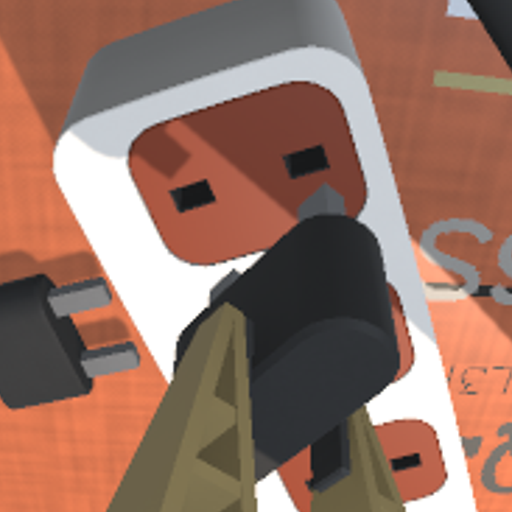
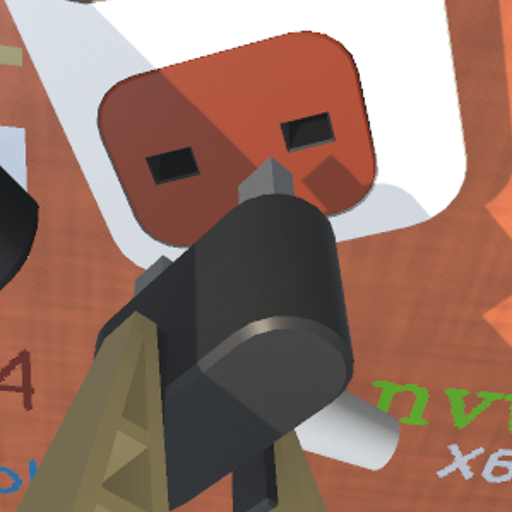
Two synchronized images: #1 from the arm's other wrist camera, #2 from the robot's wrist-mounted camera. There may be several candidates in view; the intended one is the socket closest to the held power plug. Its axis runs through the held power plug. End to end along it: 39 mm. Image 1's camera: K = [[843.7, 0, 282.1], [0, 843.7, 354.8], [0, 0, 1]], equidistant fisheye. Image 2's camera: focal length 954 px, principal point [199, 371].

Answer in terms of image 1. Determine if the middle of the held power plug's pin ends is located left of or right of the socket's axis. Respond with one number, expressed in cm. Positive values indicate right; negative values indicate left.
0.37
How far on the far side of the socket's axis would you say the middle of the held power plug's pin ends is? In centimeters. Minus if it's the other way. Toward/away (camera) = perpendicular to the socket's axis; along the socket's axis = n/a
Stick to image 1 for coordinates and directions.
0.01
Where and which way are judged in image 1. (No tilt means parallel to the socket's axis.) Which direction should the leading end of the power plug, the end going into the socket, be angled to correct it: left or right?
left
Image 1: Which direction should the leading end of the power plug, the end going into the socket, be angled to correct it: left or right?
left
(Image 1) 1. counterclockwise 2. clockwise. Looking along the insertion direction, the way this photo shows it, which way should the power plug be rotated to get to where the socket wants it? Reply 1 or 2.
2
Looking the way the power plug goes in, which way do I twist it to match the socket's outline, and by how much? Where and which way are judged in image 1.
Clockwise, 31°
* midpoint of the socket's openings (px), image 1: [248, 179]
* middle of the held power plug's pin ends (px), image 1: [273, 243]
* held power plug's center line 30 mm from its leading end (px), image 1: [274, 369]
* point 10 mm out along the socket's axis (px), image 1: [249, 207]
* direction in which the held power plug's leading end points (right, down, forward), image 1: [-0.01, -0.67, 0.74]
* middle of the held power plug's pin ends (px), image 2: [210, 227]
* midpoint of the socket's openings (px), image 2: [239, 149]
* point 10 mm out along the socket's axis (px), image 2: [237, 184]
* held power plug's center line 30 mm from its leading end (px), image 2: [208, 373]
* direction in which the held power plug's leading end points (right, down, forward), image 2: [0.01, -0.69, 0.72]
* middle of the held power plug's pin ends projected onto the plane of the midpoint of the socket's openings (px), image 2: [215, 149]
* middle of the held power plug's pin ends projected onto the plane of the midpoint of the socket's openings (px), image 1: [269, 178]
